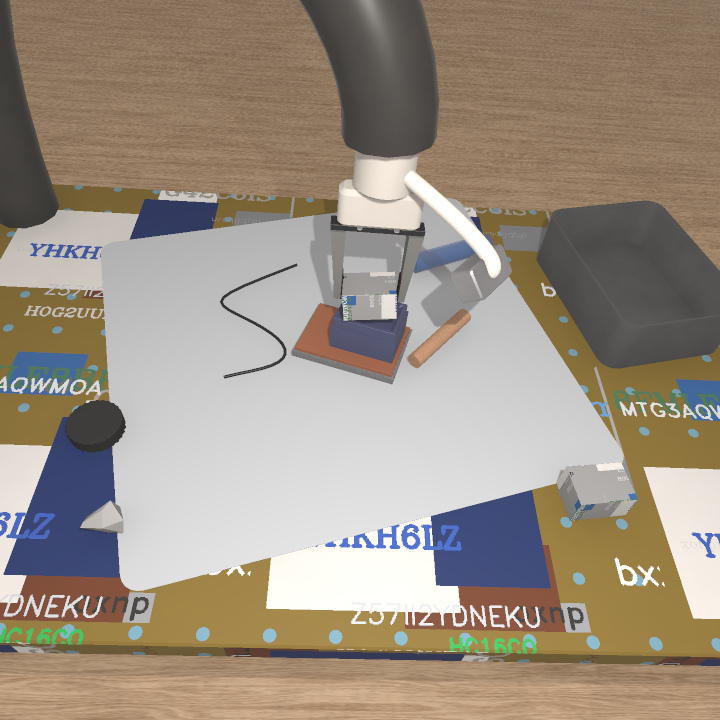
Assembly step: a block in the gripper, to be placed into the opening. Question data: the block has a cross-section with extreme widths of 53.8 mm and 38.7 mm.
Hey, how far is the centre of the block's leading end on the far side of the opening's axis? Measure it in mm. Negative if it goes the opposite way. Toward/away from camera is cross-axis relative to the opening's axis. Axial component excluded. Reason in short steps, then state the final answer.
Leading end at (369, 308), opening at (371, 310)
Gap along the axis ≈ 10.6 mm
Pushed straight in, it lands at (368, 316)
Its miss has a component of 5.4 px toward the camera
Scale that way ≈ 0.62 px/mm
Offset = 5.4 / 0.62 = 8.7 mm
=> -8.7
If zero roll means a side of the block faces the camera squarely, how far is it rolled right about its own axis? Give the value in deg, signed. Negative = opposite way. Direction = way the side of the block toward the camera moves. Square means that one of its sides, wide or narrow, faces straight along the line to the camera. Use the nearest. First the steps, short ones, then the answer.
Across its leading end, its midline runs from (344, 309) to (395, 307)
Square to the camera, that would run from (344, 309) to (395, 307)
So it's rolled about 0°
=> 0
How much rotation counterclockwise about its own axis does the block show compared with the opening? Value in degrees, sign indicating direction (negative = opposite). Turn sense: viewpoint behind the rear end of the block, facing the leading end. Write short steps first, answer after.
Across its leading end, its midline runs from (344, 309) to (395, 307)
Matched to the opening, that would run from (345, 304) to (394, 312)
So it's rolled about 18° counterclockwise
=> 18
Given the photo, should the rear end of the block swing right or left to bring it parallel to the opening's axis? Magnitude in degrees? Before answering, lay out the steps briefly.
Leading end at (369, 308)
30 mm back along its center line: (369, 284)
If it were straight, that would be at (372, 285)
The difference has a component of 3.7 px left
At about 0.99 px/mm, that's 3.7 / 0.99 = 3.7 mm
Its rear end leans asin(3.7 / 30) = 7° that way, so its leading end points right
=> Right, 7°
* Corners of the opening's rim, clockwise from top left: (352, 293), (401, 306), (391, 329), (340, 315)
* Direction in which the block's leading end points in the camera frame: [0.03, 0.73, 0.68]
